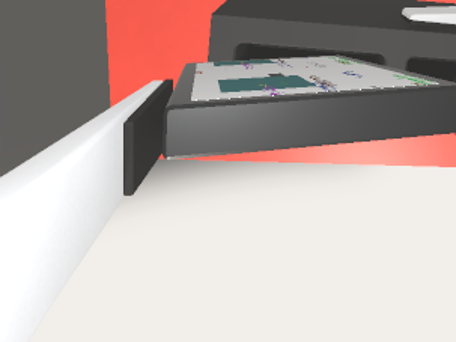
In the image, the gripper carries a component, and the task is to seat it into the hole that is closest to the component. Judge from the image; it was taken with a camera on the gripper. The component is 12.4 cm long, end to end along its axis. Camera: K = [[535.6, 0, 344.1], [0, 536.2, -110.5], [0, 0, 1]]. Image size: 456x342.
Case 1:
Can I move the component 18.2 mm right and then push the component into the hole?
Not yet. Swing the component's rear end 10 deg left and 17 deg away from the camera, pivoting on its leading end. Roll it 5 deg clockwise, as seen from its rear end. Then make that move, and slide it straight in.

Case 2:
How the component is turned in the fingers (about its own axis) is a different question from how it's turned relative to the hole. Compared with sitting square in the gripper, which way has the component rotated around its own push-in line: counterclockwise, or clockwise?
It has rotated counterclockwise, by 2 degrees.

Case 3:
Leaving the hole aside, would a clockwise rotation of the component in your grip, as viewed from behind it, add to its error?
No
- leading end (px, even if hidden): (265, 71)
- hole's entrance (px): (309, 63)
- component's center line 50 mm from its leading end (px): (281, 83)
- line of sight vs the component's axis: 8 deg
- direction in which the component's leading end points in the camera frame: [-0.25, 0.23, 0.94]
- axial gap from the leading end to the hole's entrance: 26.2 mm
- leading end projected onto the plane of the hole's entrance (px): (273, 53)
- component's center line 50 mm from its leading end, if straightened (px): (245, 119)
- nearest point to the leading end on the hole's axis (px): (306, 82)
